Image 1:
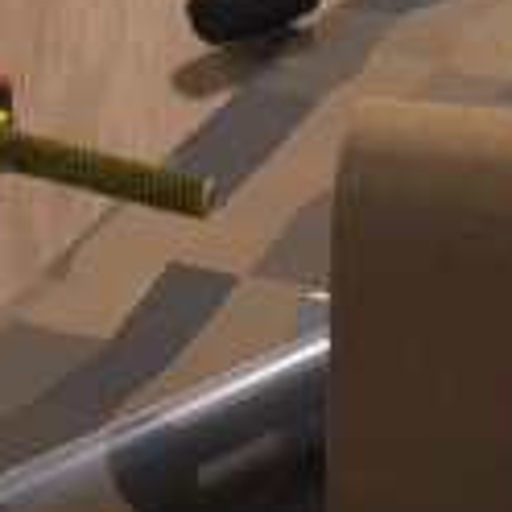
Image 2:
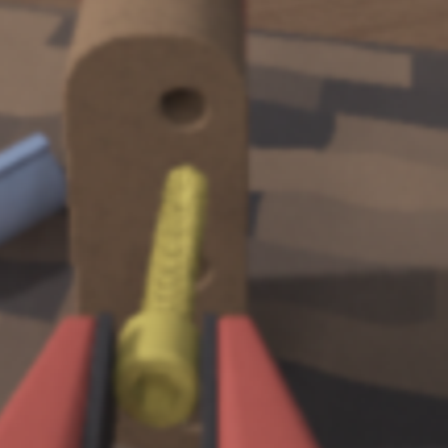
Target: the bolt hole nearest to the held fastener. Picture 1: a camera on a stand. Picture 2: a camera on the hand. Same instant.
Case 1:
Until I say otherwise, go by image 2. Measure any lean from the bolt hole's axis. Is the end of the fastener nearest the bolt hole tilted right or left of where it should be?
right

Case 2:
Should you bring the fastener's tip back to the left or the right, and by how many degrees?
The left, 4.1°

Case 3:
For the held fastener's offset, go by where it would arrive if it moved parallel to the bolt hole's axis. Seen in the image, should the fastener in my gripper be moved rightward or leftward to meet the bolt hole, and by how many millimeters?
Leftward, 1.1 mm

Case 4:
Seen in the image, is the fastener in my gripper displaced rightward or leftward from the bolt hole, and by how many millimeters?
Rightward, 1.1 mm

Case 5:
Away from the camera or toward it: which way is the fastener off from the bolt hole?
toward

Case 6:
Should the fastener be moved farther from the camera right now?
Yes

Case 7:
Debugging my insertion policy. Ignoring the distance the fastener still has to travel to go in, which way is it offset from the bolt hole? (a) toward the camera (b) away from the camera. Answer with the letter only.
a

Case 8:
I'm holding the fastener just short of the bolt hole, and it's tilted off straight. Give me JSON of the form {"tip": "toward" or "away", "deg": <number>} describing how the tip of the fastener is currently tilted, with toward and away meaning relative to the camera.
{"tip": "away", "deg": 7.6}

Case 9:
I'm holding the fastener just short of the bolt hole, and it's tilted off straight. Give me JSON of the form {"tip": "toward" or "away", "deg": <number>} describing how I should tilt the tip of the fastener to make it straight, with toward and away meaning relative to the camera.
{"tip": "toward", "deg": 7.6}
